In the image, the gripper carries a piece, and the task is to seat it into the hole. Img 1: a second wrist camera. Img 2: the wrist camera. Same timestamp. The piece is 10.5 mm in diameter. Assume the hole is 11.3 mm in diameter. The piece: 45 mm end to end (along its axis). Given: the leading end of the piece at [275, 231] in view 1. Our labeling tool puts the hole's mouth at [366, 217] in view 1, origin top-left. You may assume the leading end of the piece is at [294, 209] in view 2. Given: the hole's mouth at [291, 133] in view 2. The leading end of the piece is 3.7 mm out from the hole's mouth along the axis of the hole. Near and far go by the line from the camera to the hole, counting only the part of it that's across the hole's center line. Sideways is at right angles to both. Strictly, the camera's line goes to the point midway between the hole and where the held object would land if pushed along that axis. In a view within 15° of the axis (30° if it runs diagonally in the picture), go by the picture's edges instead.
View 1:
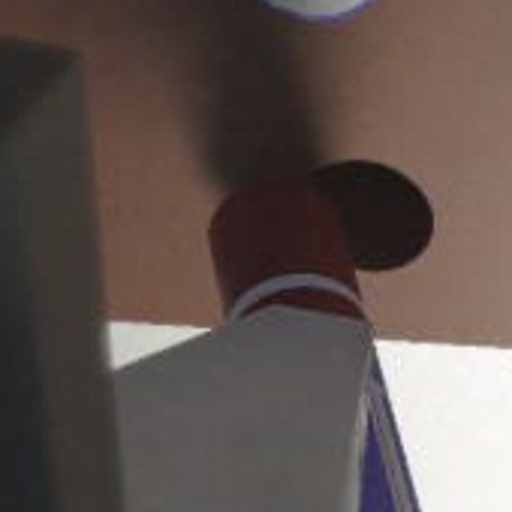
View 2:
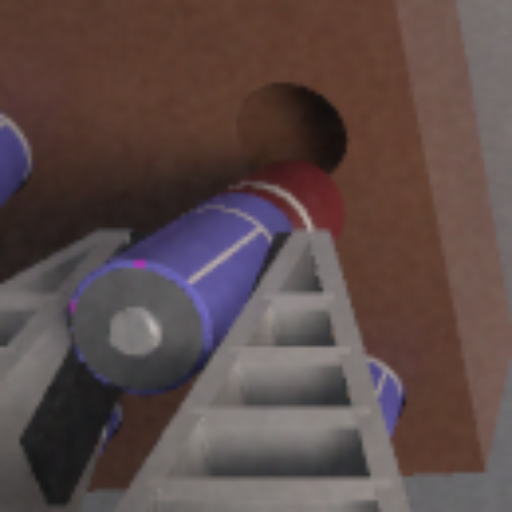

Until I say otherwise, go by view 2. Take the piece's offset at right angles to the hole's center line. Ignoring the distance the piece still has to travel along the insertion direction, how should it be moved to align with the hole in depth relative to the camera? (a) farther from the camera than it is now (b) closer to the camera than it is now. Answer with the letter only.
b
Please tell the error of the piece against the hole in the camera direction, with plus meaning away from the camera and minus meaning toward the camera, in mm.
+5.6 mm
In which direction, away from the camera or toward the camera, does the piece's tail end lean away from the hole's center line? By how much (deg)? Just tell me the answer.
15° toward
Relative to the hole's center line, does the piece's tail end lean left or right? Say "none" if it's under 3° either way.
Left
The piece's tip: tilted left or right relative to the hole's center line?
Right
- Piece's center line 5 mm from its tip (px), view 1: [283, 266]
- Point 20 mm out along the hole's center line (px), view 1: [331, 356]
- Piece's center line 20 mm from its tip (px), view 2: [236, 254]
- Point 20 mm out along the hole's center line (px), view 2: [236, 229]
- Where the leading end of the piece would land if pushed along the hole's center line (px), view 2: [303, 192]
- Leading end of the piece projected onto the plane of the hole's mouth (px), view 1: [283, 207]
